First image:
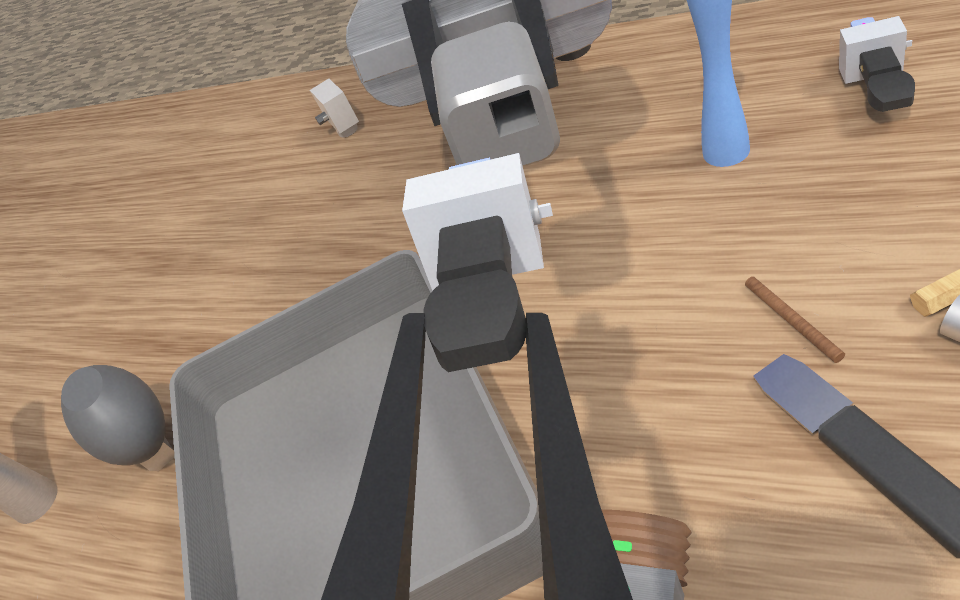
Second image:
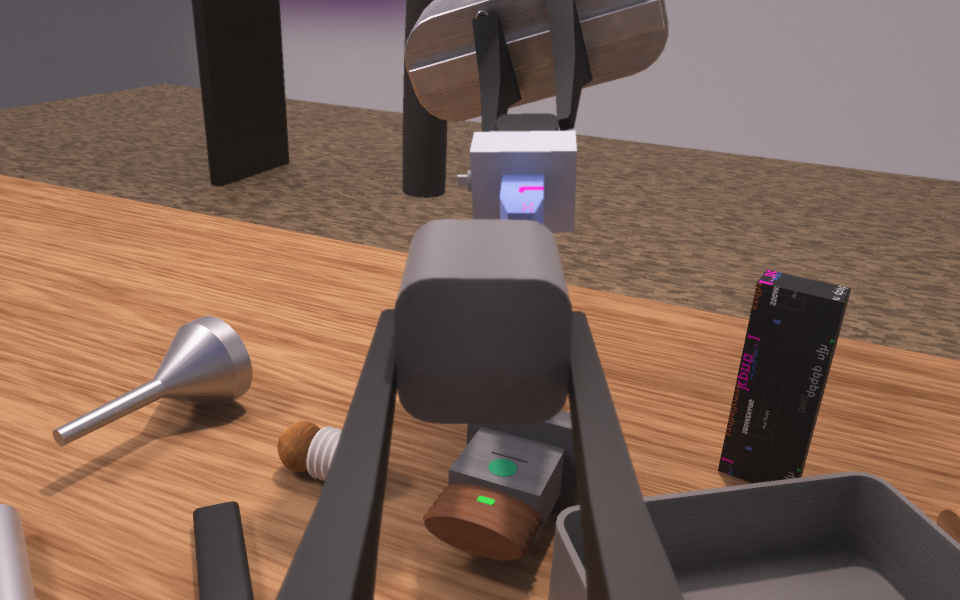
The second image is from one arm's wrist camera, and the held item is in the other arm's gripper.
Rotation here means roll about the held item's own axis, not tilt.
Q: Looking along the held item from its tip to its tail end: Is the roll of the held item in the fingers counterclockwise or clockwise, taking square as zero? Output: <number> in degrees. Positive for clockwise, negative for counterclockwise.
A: +15
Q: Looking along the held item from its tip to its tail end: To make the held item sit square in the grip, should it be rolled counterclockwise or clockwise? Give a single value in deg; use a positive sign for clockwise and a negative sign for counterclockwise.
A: -15
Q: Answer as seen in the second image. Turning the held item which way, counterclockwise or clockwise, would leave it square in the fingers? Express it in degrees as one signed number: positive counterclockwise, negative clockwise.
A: +15
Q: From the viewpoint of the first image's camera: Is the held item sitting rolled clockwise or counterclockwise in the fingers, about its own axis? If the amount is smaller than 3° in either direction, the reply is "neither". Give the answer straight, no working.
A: counterclockwise
